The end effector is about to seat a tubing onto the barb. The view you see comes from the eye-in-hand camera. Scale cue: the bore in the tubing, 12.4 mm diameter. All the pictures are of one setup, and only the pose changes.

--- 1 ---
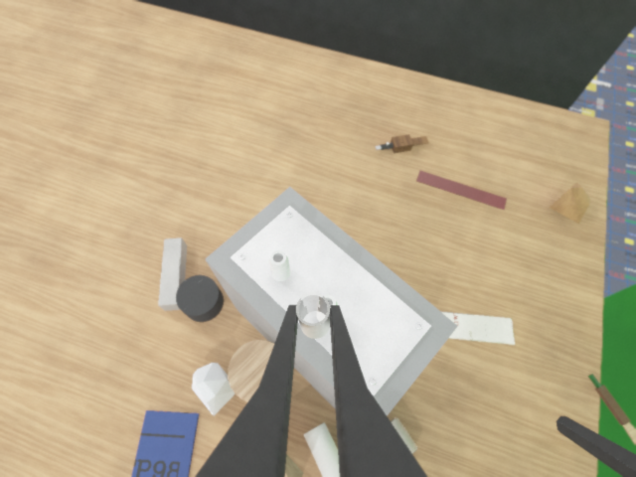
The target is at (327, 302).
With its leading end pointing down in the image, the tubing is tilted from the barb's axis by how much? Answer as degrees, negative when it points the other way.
0.1
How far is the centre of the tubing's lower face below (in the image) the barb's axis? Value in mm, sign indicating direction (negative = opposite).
16.6

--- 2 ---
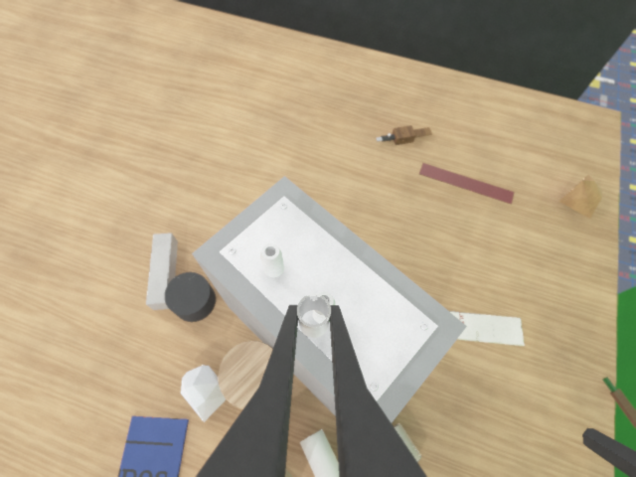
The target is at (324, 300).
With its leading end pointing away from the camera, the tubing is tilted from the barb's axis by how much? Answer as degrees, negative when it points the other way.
2.3
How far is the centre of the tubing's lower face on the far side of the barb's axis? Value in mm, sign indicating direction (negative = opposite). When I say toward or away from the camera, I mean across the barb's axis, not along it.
-11.6

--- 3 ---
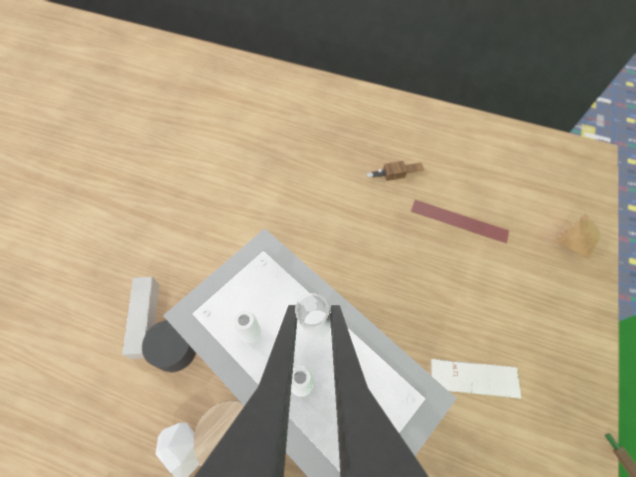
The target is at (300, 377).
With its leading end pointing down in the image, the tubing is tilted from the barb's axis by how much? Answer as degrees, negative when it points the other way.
-3.0
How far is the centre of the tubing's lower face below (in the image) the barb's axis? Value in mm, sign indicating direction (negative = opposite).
-24.9
